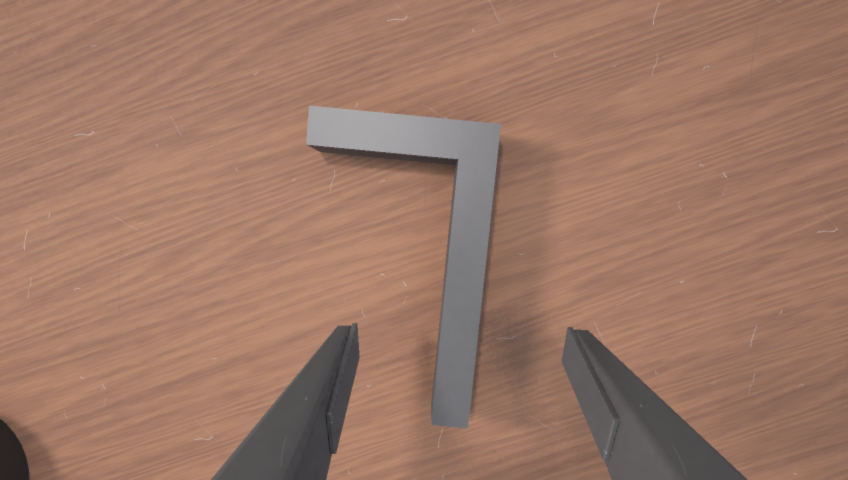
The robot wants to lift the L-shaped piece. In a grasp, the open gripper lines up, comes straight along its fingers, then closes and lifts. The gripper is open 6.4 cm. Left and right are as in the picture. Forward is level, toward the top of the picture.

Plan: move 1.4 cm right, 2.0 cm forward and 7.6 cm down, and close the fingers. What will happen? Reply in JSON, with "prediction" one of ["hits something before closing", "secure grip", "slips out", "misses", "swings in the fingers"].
{"prediction": "misses"}
